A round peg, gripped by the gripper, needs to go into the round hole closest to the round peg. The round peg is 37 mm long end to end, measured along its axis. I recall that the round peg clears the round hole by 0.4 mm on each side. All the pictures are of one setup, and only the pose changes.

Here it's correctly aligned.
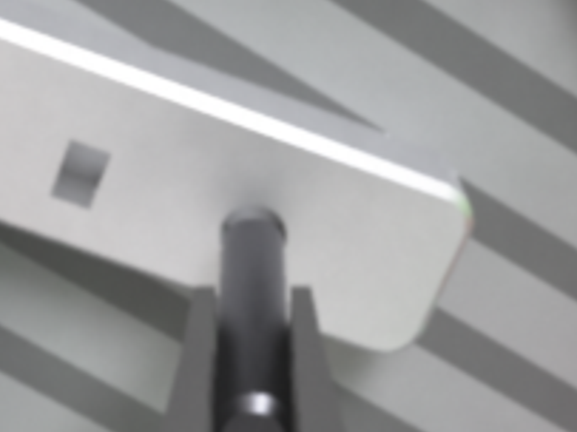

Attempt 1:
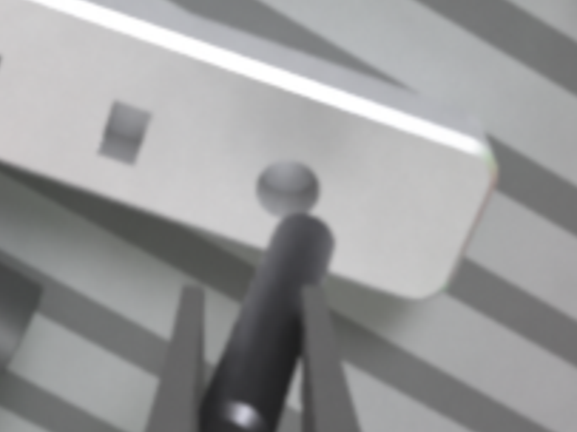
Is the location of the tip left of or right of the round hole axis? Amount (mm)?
2 mm right
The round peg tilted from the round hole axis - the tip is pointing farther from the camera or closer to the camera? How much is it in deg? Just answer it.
2.6 deg closer

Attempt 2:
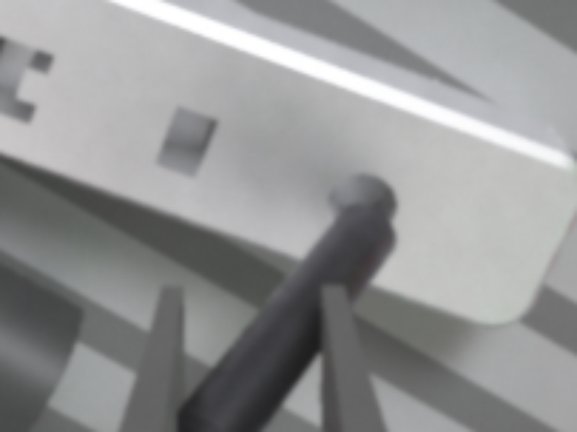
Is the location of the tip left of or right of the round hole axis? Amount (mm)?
0 mm
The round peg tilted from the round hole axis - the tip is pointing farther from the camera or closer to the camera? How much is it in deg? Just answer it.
5.3 deg closer

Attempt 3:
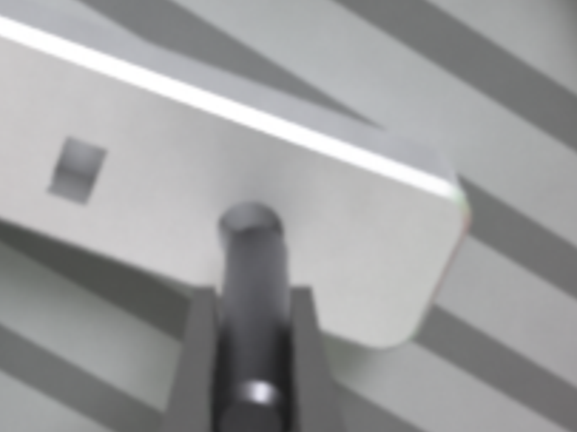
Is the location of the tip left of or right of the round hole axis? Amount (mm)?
1 mm right
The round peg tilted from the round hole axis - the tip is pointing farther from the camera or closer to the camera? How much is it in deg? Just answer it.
3.4 deg farther

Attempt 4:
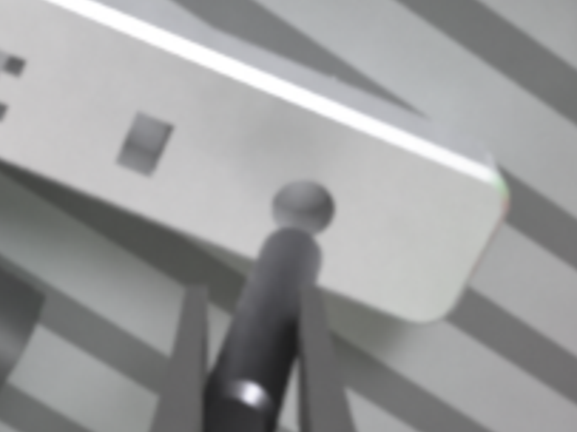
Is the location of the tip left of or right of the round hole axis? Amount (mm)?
2 mm left
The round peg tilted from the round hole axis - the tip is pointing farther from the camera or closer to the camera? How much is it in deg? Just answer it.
4.4 deg farther

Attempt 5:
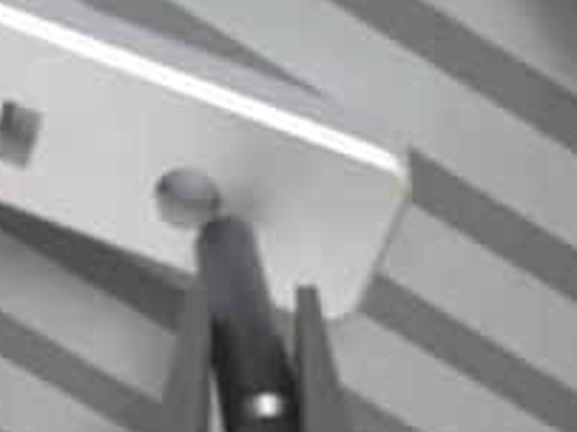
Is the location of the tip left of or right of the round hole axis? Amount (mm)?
6 mm right
